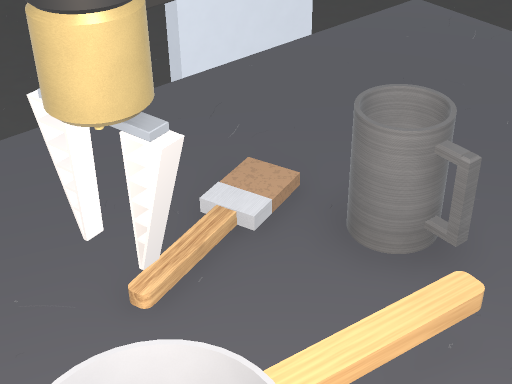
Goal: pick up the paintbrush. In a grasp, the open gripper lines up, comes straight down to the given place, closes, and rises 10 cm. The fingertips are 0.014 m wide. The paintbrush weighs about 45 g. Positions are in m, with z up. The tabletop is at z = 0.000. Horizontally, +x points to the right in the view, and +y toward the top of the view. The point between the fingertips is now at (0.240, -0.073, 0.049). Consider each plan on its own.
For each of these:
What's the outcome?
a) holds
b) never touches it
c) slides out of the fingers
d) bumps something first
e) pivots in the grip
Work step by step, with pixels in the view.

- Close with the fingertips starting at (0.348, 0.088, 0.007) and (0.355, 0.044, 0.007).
Open fingertips: (285, 165) and (297, 195)
Their height above the table: 0.007 m
Way in: clear.
The fingers overlap it by 0.005 m from their tips.
They meet a corner or a slope.
That's too steep for friction to hold.
Answer: c

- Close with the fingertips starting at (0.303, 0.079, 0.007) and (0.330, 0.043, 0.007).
Open fingertips: (230, 172) and (264, 197)
Their height above the table: 0.007 m
Way in: a finger hits the paintbrush at (260, 195).
Answer: d

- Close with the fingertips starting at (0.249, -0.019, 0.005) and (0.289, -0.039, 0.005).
Open fingertips: (151, 250) and (207, 267)
Their height above the table: 0.005 m
Way in: clear.
The fingers overlap it by 0.007 m from their tips.
Width at the pads: 0.018 m
Once gripped, the pads press on it head-on.
Weight: about 45 g
Center of mass: (226, 214), 0.060 m horizontally from the middle of where it's gripped
The pads can hold that.
Answer: a

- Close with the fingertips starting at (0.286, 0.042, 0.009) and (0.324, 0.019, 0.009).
Open fingertips: (207, 196) and (257, 213)
Their height above the table: 0.009 m
Way in: a finger hits the paintbrush at (200, 197).
Answer: d

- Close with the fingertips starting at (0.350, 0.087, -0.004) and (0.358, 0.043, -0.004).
Open fingertips: (289, 177) and (300, 208)
Their height above the table: -0.004 m
Way in: a finger hits the table at (310, 206).
Answer: d
